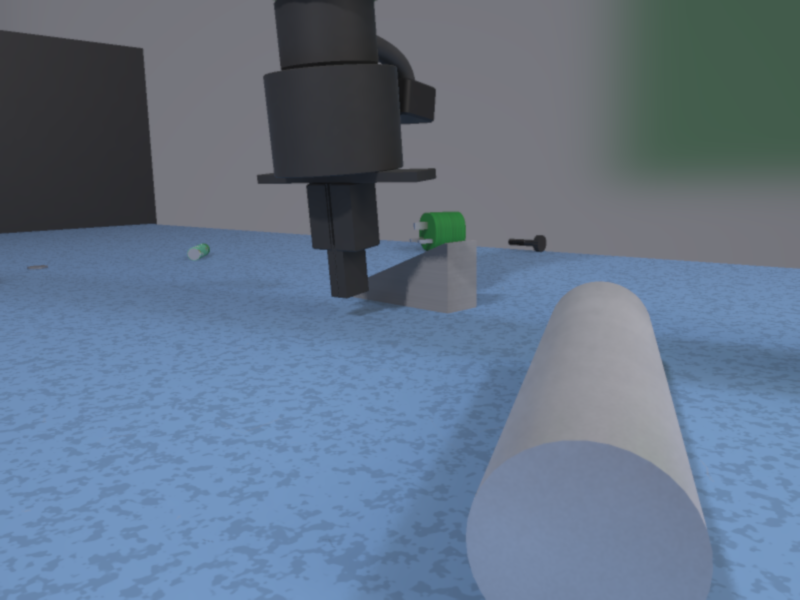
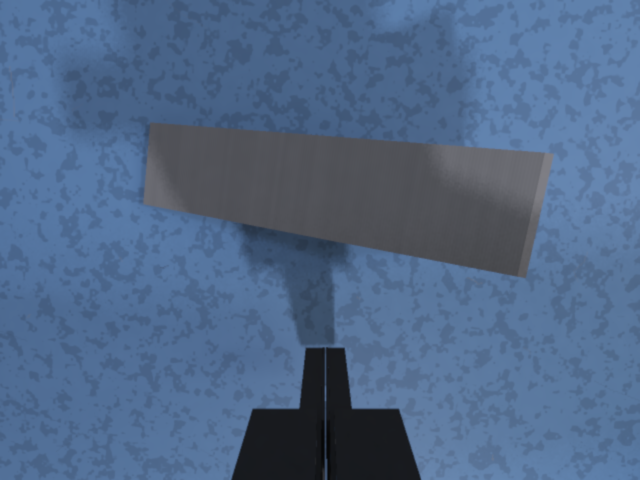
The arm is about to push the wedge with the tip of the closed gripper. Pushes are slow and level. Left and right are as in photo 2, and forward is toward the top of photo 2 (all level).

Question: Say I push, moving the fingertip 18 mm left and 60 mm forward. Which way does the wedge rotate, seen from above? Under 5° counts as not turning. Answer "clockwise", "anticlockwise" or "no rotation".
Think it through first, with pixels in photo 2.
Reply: The push goes from (325, 375) to (267, 194).
In photo 2, it goes mostly up.
The center of mass is at (354, 193).
The push's line passes left of the center of mass.
Pushing up, left of the center of mass, turns it clockwise.
Answer: clockwise

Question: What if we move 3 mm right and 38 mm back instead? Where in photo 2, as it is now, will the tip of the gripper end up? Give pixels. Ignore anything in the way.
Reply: (332, 479)

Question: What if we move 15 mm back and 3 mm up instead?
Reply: (325, 421)

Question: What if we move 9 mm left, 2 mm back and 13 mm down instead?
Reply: (301, 361)
